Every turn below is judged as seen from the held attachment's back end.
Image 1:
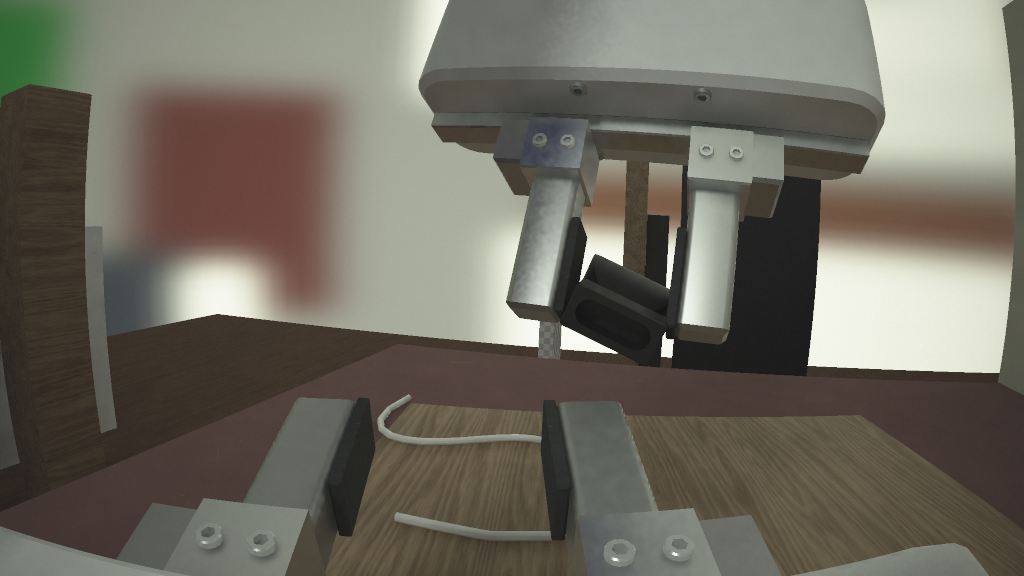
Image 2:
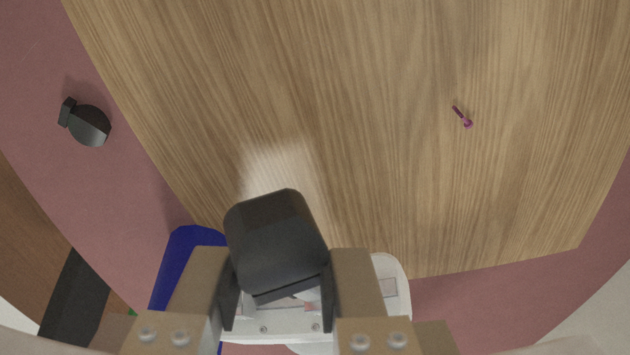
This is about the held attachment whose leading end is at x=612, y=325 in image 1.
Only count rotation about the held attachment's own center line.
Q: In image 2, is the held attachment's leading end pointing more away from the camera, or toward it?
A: away
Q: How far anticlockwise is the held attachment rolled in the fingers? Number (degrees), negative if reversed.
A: 20
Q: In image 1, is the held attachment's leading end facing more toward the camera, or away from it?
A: toward
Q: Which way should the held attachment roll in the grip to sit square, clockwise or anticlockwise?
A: clockwise
